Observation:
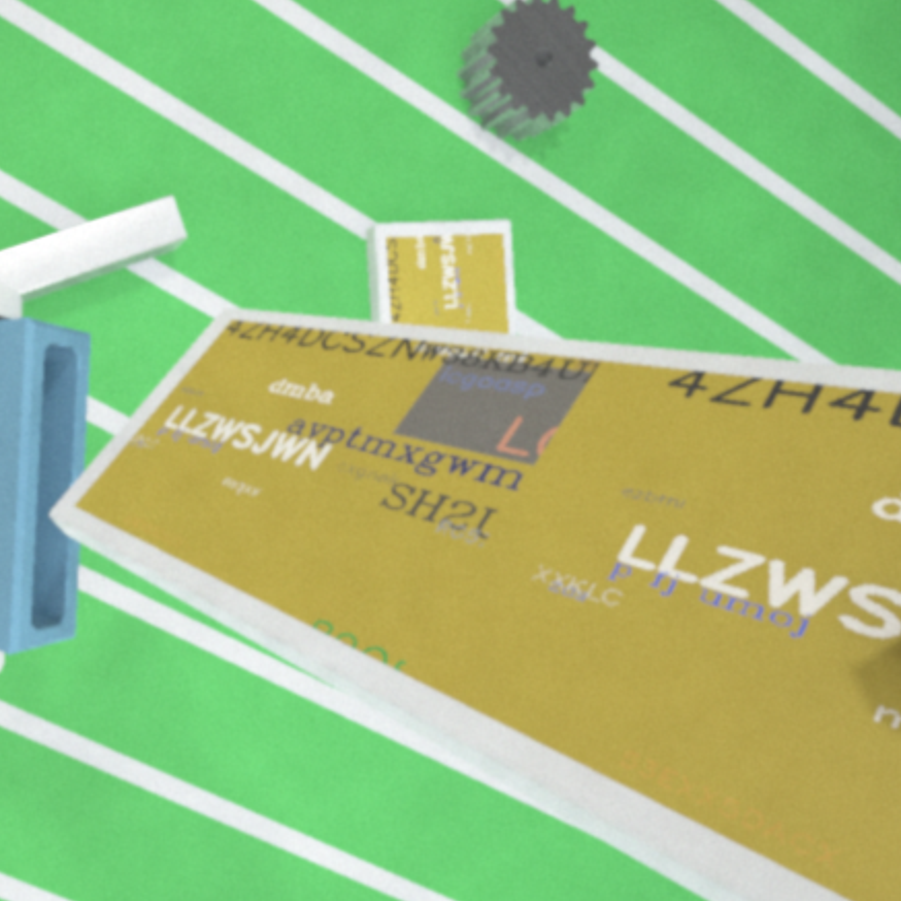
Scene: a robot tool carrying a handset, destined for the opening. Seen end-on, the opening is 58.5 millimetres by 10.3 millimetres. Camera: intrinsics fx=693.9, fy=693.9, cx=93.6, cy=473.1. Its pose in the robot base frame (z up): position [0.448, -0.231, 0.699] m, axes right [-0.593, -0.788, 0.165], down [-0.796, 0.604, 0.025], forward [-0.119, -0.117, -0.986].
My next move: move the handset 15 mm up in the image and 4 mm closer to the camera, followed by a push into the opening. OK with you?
No. That move goes the wrong way. Swing the handset's tail end 11° up in the image and 12° farther from the camera, pivoting on its tip. Twist it 38° counterclockwise, as seen from its tail end. Move the handset 15 mm down in the image and 4 mm closer to the camera. Then guide it straight in.
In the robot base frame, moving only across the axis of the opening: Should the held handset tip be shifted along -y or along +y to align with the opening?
+y
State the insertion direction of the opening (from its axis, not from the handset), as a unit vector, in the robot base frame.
[0.43, 0.49, -0.76]
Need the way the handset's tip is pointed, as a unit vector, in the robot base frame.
[0.46, 0.22, -0.86]
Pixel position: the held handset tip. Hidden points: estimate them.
(147, 416)
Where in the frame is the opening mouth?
(56, 487)
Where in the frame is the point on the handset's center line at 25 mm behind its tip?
(245, 444)
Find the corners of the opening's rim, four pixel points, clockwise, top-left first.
(46, 342), (79, 349), (65, 623), (31, 631)
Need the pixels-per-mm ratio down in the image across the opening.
4.8
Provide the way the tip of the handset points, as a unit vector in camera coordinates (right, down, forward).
[-0.59, -0.25, 0.77]
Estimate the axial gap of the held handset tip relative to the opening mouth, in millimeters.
19
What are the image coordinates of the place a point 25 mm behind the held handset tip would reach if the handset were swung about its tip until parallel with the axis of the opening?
(266, 417)
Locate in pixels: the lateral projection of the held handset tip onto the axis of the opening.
(130, 495)
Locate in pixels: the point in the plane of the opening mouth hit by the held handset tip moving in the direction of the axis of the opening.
(73, 415)
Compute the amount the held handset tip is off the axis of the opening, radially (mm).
16
